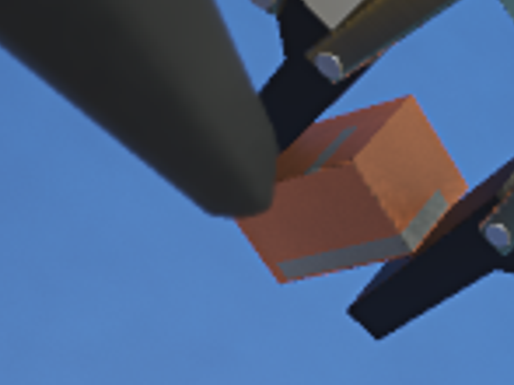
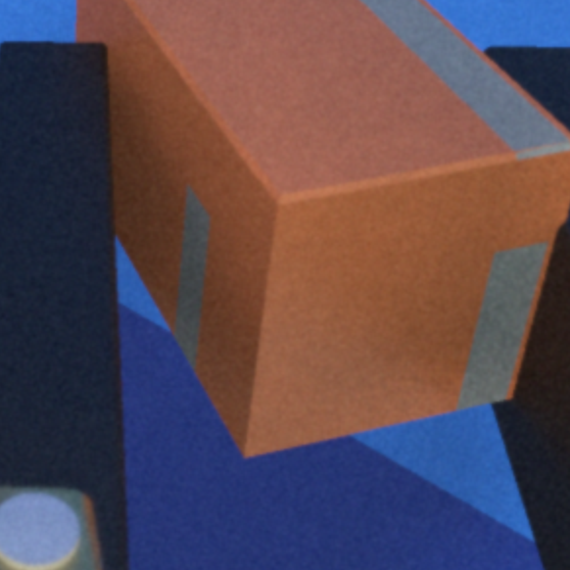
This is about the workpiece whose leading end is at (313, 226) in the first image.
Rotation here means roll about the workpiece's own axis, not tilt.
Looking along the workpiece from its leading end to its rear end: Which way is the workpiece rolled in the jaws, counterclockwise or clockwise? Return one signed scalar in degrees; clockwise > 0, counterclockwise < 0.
+19
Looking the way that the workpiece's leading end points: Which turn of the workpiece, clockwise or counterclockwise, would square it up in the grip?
clockwise
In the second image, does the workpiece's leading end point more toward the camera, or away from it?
away
